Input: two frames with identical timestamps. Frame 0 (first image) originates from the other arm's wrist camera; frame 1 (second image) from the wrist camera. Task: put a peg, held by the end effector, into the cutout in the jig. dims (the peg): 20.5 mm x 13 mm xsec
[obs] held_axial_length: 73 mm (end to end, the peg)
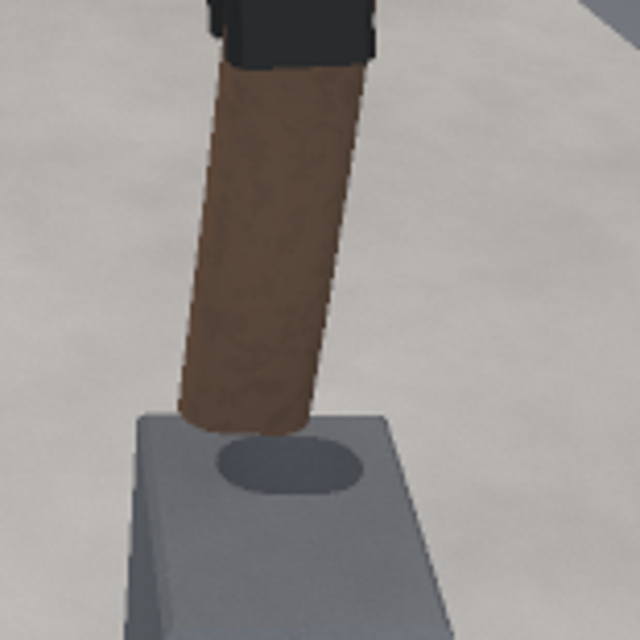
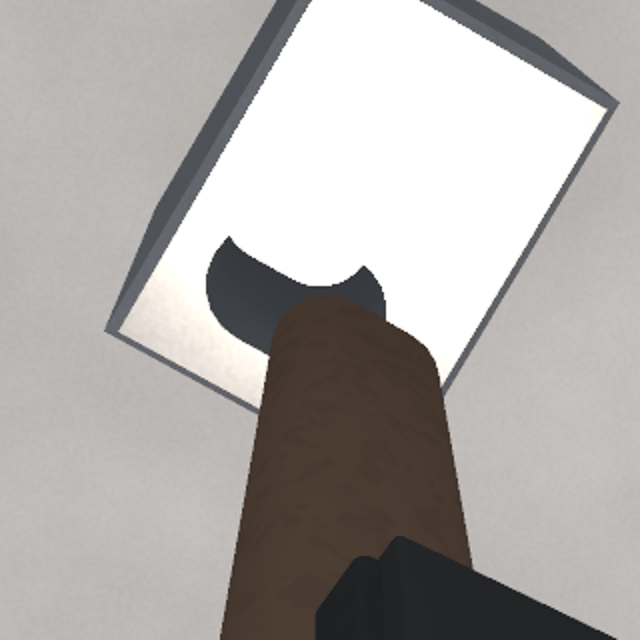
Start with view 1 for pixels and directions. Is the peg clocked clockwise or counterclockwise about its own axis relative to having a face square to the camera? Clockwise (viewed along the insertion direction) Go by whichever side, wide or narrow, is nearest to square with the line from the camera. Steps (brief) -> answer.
Across its tip, its midline runs from (178, 408) to (308, 413)
Square to the camera, that would run from (178, 401) to (308, 420)
So it's rolled about 11° counterclockwise
=> counterclockwise

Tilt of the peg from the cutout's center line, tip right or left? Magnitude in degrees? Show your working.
Tip at (243, 411)
50 mm back along its center line: (286, 110)
If it were straight, that would be at (270, 109)
The difference has a component of 17.0 px right
At about 7.11 px/mm, that's 17.0 / 7.11 = 2.4 mm
Its rear end leans asin(2.4 / 50) = 3° that way, so its tip points left
=> 3° left

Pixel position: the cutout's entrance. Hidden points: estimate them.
(289, 464)

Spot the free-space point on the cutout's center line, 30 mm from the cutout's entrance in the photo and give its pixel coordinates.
(308, 296)

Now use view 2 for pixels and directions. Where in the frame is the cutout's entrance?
(296, 298)

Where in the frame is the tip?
(355, 366)

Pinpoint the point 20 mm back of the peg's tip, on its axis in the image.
(355, 452)

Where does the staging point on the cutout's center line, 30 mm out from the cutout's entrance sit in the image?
(294, 418)

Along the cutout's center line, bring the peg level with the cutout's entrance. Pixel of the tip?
(352, 331)

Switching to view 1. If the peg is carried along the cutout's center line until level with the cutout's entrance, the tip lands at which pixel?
(238, 463)
